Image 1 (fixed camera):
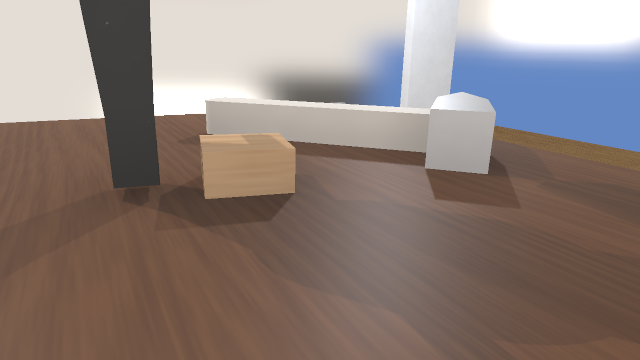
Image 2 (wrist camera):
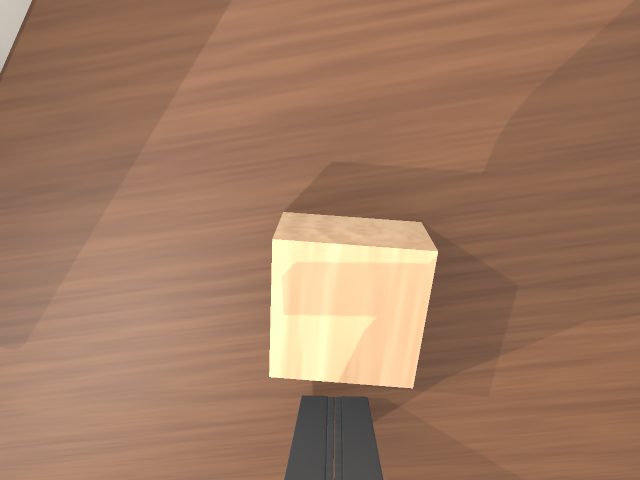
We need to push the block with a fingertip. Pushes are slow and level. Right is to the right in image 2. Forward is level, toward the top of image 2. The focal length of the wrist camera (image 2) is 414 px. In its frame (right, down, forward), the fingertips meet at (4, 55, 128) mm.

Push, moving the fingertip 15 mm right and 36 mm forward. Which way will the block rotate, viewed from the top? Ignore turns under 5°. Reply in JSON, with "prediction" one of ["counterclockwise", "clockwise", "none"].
{"prediction": "counterclockwise"}

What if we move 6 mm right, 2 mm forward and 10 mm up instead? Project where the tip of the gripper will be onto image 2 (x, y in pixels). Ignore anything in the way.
(357, 441)
